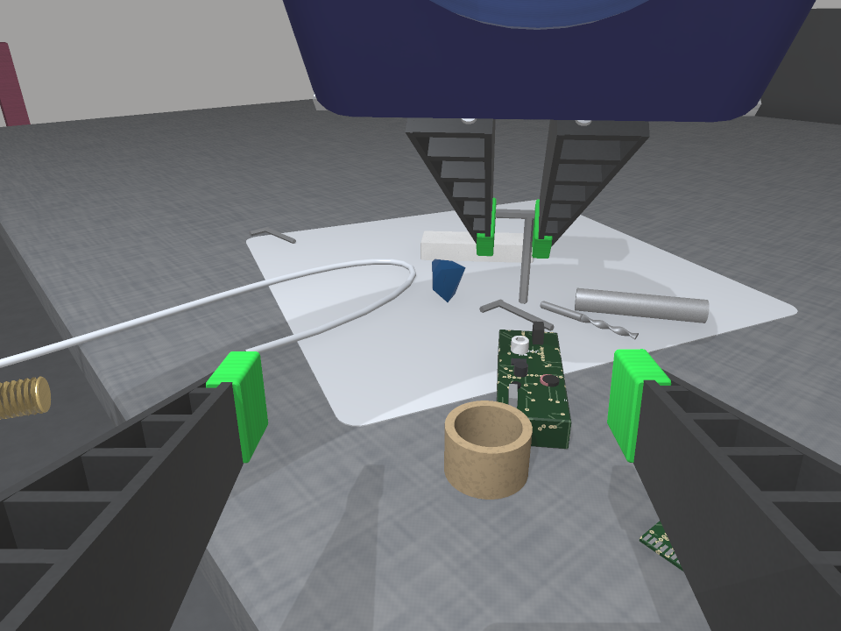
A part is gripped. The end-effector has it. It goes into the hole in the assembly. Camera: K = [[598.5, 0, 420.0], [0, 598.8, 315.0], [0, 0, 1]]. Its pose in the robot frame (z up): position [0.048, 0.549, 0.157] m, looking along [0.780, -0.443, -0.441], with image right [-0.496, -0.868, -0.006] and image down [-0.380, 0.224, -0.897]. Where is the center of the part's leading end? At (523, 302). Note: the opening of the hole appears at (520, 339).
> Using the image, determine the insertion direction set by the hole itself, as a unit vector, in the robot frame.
[0.00, 0.00, -1.00]
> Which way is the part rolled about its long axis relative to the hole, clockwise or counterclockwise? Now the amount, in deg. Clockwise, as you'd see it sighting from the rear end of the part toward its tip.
Unclear from this view: somewhere between 27° clockwise and 25° counterclockwise. A closer look or another angle would help.
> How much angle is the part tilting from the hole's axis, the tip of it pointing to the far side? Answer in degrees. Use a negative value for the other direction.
0
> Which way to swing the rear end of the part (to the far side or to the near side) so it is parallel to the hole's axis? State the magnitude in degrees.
0°
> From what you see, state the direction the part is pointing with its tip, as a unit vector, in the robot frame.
[0.00, 0.00, -1.00]
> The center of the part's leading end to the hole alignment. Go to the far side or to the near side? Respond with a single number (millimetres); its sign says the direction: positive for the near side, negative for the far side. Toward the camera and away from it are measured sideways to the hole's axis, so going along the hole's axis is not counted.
1.2
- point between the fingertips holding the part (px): (513, 238)
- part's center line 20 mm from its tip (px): (526, 262)
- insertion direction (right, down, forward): [0.01, 0.90, 0.44]
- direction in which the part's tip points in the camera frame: [0.01, 0.90, 0.44]
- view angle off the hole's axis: 62°
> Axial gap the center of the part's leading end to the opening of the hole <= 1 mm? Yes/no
no
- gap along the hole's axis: 18.8 mm
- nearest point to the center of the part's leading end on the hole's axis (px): (523, 303)
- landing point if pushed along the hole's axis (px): (520, 338)
